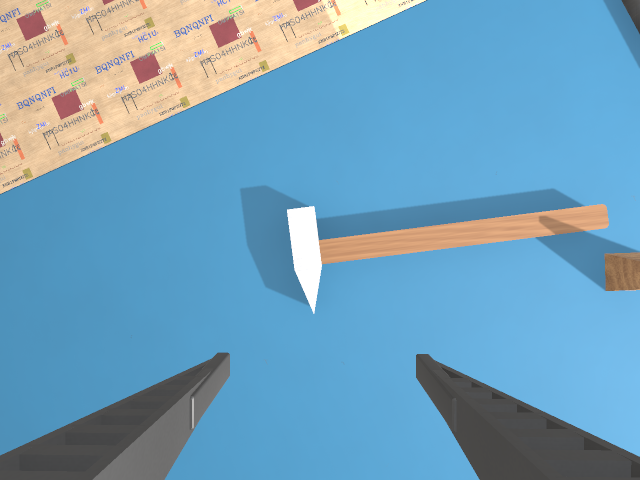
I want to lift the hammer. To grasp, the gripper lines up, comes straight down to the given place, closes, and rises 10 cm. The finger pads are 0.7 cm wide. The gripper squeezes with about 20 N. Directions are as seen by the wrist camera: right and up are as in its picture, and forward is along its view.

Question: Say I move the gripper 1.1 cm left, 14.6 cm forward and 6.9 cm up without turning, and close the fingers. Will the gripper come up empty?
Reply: No
